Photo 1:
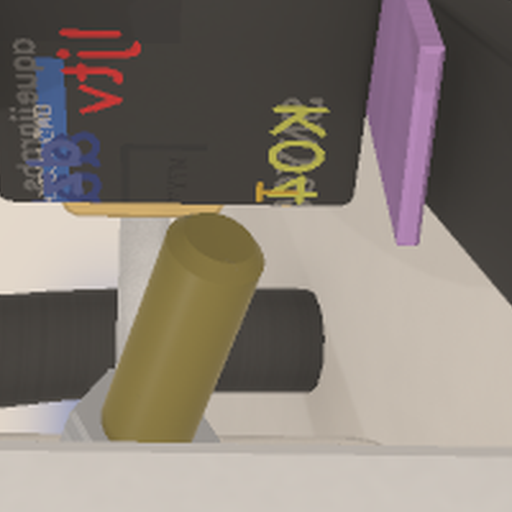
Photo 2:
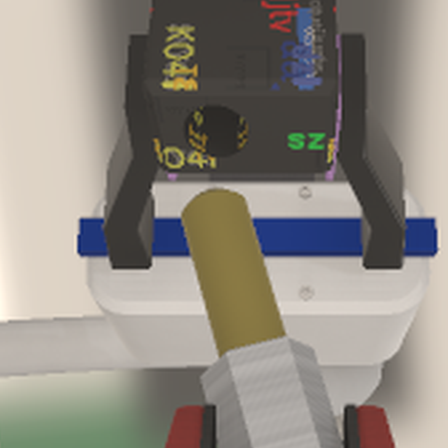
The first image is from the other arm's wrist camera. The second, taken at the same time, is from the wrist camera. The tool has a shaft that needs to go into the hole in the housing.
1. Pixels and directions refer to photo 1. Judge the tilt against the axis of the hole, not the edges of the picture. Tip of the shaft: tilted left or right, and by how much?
Right by 15.0°
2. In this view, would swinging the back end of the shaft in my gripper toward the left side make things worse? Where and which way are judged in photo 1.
Yes
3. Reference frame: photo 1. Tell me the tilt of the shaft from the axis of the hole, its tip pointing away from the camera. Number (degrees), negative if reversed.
+11.8
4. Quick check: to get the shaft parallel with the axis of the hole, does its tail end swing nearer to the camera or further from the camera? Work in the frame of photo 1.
Further
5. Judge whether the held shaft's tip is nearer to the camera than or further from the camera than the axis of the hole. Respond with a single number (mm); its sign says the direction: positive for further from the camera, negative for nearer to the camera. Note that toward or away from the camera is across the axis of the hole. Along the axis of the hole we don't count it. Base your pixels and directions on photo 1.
+0.1
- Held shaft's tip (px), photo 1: [220, 237]
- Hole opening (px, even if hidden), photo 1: [224, 130]
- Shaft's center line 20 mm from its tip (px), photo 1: [177, 346]
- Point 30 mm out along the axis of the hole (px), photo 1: [216, 285]
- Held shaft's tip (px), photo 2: [211, 203]
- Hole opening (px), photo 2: [216, 132]
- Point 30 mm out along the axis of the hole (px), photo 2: [210, 242]
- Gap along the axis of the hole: 20.0 mm
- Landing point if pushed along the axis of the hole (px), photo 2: [215, 132]
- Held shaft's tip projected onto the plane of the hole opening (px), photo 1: [225, 130]
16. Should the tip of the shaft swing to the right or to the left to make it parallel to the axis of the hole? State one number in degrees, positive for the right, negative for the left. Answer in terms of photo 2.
+16.9
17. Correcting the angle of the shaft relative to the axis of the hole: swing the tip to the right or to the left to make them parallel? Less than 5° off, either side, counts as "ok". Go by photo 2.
Right
